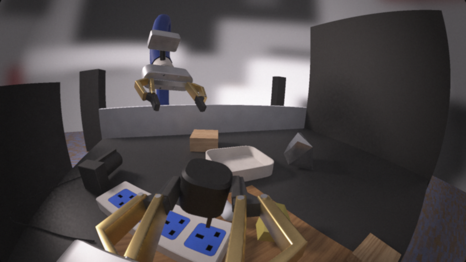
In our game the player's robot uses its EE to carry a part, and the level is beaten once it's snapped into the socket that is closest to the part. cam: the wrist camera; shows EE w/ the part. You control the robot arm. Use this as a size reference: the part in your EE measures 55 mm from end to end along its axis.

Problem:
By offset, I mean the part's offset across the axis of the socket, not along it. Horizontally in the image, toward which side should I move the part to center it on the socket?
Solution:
The right.

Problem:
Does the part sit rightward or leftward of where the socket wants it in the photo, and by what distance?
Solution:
Leftward, 4 mm

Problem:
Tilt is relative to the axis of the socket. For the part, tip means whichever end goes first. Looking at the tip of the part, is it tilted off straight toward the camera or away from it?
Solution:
Away

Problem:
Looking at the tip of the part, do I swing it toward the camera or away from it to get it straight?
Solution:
Toward

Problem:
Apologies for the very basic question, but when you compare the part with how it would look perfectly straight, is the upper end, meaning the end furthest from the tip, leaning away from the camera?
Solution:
No

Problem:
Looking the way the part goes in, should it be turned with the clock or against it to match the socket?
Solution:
With it

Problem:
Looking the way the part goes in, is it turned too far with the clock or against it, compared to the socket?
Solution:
Against it

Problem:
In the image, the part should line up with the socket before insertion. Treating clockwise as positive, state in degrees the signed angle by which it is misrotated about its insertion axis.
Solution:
-18°

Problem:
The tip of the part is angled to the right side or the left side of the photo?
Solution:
It is angled to the left side.

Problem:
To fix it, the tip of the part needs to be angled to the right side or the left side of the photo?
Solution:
It needs to be angled to the right side.

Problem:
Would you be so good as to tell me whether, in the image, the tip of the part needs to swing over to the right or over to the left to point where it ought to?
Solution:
It needs to swing 10° over to the right.
